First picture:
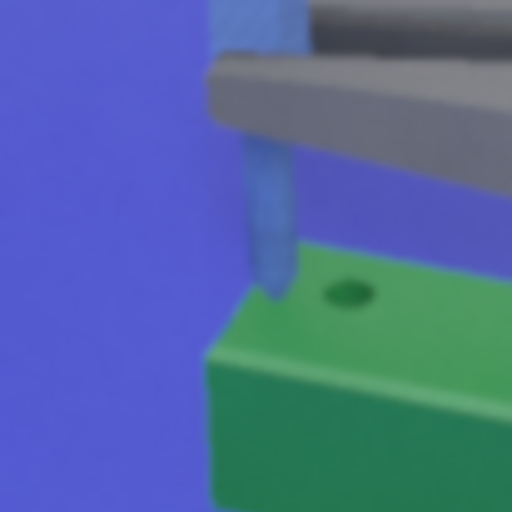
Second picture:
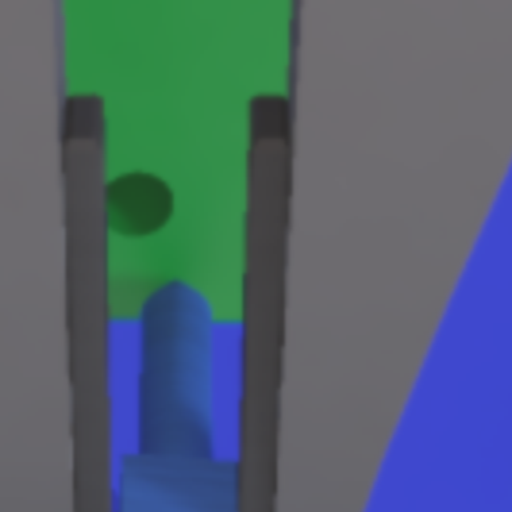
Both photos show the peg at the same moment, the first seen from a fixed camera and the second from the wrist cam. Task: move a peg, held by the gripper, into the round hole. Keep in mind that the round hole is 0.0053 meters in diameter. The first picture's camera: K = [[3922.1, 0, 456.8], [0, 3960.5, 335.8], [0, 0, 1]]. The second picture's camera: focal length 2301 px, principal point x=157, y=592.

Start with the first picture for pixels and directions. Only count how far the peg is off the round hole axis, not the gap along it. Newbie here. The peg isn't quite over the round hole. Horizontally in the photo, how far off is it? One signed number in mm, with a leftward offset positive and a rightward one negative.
+7 mm

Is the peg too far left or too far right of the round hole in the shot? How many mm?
Left, 7 mm

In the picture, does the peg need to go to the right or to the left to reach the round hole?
It needs to go to the right.

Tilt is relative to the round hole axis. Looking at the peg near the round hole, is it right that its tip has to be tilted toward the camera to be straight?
No

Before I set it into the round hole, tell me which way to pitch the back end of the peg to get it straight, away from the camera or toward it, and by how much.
Toward the camera by 6.2°

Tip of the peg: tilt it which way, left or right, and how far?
1.6° to the left

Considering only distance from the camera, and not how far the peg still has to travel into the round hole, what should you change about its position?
Move it farther from the camera

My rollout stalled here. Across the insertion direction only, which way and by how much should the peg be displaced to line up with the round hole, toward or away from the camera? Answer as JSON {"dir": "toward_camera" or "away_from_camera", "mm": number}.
{"dir": "away_from_camera", "mm": 1}

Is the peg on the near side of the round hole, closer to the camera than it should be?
Yes
